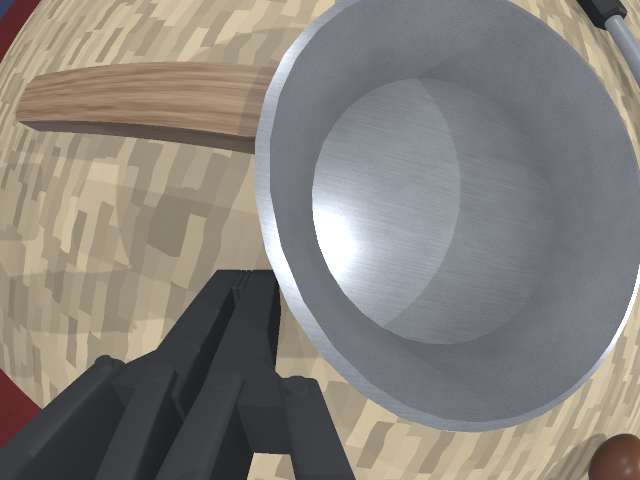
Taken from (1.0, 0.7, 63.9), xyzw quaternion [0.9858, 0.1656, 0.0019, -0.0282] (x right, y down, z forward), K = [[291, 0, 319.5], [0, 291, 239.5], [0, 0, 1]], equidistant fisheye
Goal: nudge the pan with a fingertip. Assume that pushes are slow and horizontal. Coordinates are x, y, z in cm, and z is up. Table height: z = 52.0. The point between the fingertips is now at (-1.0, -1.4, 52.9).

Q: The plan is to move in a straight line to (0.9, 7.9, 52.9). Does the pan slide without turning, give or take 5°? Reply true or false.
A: false

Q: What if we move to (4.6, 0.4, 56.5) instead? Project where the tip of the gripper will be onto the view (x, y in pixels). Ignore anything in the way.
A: (437, 309)

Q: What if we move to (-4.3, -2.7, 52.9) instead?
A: (167, 291)
